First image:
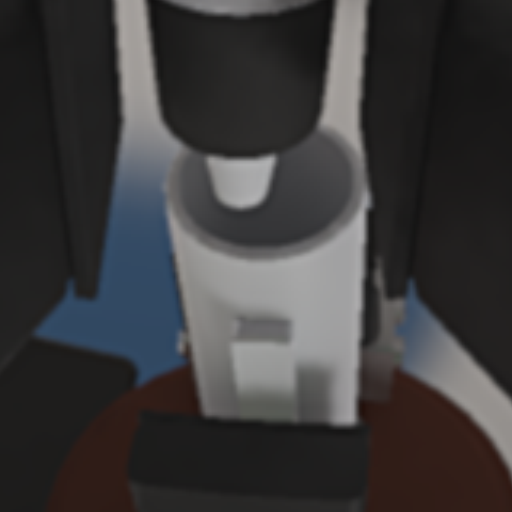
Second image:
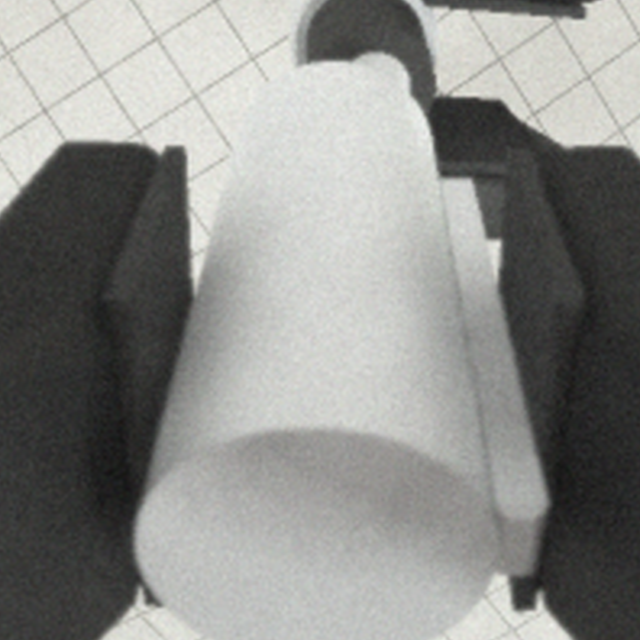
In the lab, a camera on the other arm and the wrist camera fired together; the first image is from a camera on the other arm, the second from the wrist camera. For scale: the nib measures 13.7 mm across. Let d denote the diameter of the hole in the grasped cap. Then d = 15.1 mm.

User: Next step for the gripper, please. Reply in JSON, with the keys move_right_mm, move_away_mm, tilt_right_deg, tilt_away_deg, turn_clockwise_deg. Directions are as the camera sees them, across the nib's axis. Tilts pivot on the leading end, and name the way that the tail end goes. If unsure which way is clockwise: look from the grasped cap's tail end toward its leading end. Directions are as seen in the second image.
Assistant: {"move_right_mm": 4.8, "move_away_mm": -0.8, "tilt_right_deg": 3, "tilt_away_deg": -2, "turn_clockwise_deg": 0}
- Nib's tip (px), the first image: (240,188)
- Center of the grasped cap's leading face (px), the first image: (265,179)
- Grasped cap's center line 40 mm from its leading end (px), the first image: (278,389)
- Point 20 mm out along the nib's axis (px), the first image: (240,322)
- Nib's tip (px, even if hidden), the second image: (383,120)
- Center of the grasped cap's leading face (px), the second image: (333,152)
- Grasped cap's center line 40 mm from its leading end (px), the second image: (321,453)
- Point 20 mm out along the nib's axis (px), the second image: (404,213)
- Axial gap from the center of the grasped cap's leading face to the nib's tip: 3.8 mm
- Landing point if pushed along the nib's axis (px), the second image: (332,137)
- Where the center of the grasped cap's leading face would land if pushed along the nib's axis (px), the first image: (266,150)

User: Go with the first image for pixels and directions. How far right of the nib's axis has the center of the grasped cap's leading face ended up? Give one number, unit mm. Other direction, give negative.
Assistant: 2.0

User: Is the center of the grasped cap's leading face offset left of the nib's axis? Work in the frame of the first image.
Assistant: No
